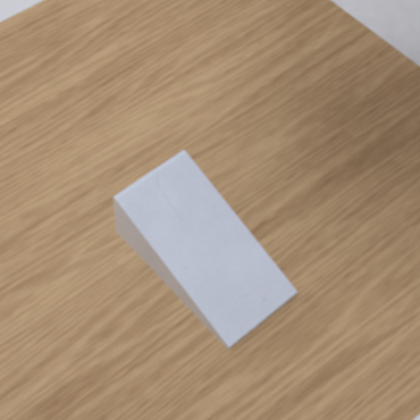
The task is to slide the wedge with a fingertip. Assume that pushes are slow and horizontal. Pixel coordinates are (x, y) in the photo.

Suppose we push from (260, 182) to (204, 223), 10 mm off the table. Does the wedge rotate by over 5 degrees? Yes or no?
No
